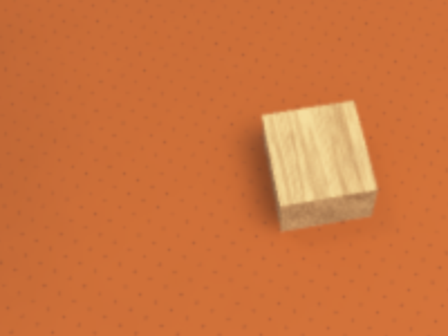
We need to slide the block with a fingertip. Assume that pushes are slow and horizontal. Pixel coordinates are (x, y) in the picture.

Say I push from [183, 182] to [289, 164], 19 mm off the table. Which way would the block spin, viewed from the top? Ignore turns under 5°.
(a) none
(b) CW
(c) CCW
a

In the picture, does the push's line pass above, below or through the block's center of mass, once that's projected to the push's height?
Through it

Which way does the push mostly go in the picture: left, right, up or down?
right
